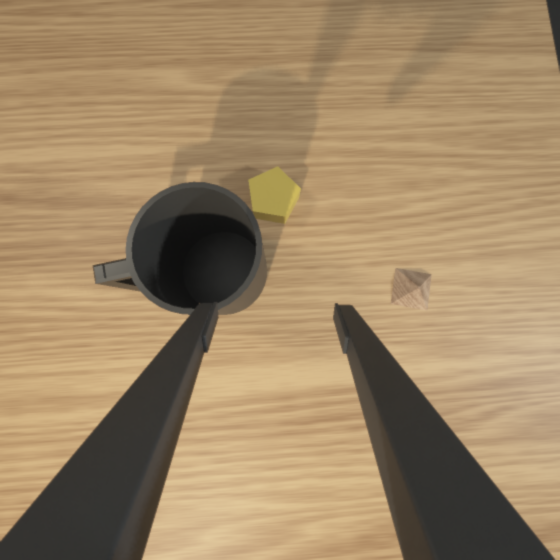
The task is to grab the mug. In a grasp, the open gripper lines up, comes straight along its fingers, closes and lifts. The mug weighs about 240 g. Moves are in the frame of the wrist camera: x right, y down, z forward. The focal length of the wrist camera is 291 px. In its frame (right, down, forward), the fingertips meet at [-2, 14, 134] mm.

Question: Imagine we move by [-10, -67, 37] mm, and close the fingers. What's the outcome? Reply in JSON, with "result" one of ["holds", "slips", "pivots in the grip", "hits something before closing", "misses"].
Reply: {"result": "misses"}

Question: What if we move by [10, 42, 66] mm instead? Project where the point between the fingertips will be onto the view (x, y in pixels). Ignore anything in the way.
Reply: [291, 360]

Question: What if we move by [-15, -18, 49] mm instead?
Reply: [252, 272]

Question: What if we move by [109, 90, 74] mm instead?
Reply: [430, 424]

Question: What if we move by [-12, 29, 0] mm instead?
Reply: [249, 372]

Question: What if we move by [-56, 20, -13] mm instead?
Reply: [140, 361]

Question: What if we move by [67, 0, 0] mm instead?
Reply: [422, 310]

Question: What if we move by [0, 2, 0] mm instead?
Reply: [276, 313]
